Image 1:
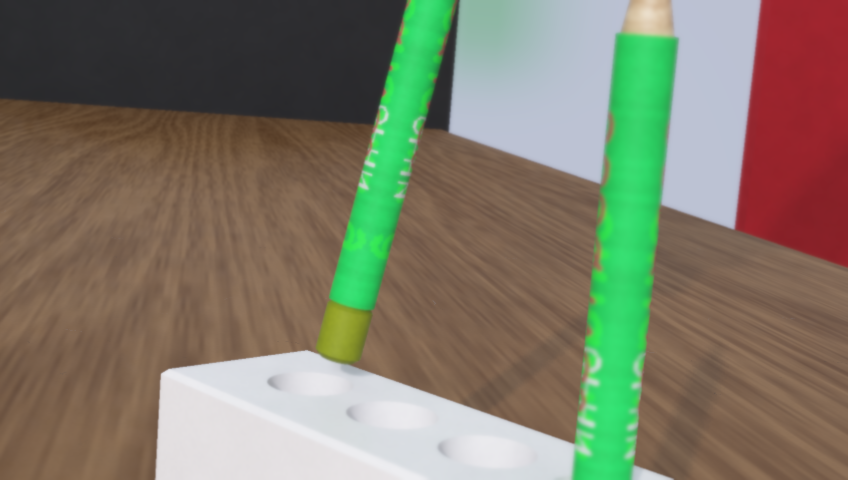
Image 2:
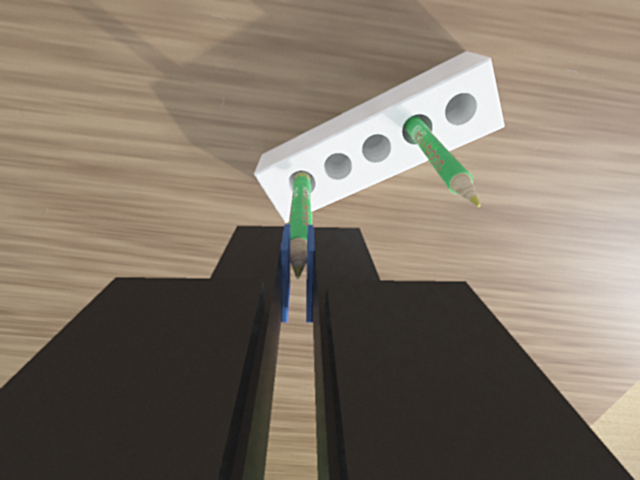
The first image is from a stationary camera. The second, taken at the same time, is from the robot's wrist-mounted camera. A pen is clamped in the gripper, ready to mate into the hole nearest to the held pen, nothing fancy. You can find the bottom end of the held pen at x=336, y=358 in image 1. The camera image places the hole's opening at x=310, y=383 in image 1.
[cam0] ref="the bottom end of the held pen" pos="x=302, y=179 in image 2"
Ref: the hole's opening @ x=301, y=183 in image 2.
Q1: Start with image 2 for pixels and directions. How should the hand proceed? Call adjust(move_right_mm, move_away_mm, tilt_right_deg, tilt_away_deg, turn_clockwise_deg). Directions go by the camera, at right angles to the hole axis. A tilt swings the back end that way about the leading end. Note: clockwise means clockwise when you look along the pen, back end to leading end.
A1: adjust(0.1, 4.3, -1, 11, 0)
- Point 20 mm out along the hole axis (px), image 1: x=318, y=270
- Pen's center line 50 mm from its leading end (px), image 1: x=411, y=79
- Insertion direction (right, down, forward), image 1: [-0.08, 0.99, 0.14]
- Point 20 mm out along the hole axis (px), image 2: x=299, y=200
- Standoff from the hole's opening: 5 mm
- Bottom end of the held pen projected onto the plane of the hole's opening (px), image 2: x=302, y=175
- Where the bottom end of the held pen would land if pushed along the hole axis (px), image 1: x=334, y=384
